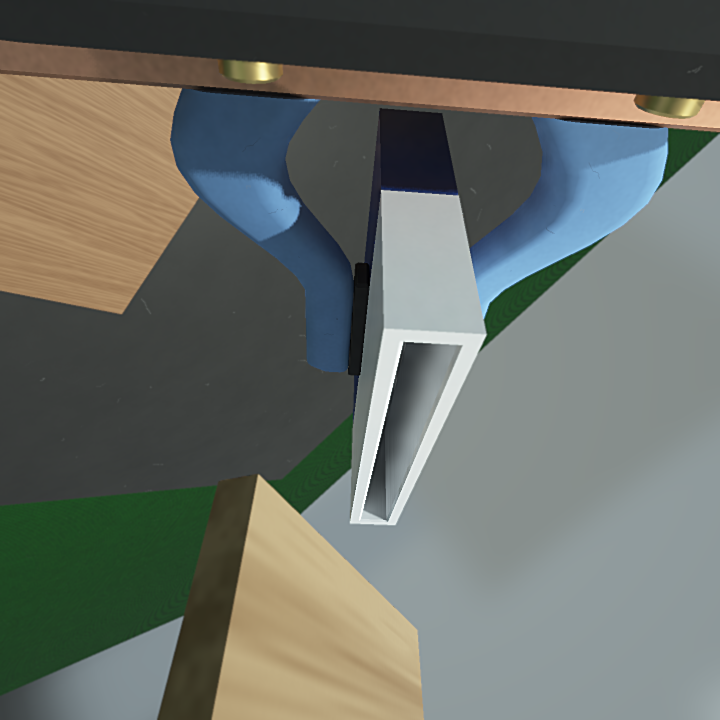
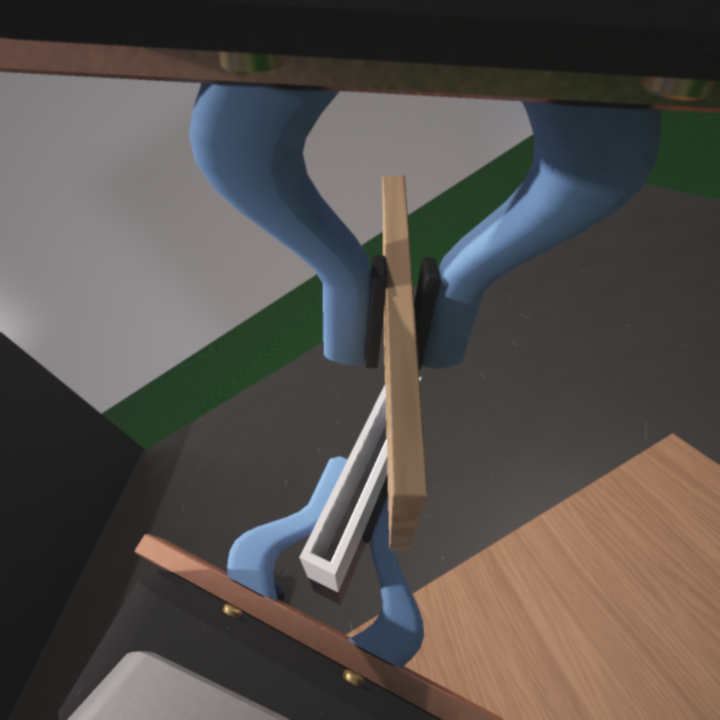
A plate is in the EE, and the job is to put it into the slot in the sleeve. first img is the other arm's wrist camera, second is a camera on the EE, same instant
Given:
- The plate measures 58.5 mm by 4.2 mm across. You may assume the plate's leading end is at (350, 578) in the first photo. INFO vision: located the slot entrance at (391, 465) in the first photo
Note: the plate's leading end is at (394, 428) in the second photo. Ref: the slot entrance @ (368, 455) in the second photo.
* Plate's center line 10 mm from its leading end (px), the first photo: (348, 666)
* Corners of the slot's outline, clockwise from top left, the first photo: (403, 344), (458, 347), (386, 521), (360, 520)
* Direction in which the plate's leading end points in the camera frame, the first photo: [0.01, -0.72, 0.70]
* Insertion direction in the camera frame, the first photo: [0.02, -0.81, 0.59]
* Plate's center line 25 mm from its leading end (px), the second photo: (396, 383)
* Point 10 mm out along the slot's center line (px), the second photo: (369, 438)
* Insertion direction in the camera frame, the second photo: [0.00, 0.61, 0.79]
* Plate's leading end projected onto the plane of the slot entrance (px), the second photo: (391, 454)
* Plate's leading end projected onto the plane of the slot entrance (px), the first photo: (353, 470)

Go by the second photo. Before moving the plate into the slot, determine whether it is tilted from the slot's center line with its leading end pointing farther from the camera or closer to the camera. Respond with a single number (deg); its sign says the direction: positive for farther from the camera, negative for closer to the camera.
+8

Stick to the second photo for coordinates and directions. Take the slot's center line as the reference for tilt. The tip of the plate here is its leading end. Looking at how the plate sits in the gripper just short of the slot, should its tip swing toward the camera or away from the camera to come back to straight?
Its tip should swing 8° toward the camera.

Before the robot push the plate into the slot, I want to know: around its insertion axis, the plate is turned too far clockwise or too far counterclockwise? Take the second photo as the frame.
Too far counterclockwise

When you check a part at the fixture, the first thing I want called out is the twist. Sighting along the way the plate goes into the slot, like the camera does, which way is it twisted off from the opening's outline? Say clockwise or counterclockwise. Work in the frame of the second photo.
counterclockwise

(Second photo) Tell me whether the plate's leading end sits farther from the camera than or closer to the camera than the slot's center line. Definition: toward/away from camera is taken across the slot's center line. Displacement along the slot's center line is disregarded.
Farther

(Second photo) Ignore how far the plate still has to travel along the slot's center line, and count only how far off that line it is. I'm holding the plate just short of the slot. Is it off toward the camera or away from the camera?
It's off away from the camera.

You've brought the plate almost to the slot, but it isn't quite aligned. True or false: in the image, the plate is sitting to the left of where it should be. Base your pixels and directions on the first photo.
True

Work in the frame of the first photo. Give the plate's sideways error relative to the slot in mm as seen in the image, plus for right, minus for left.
-6.0 mm
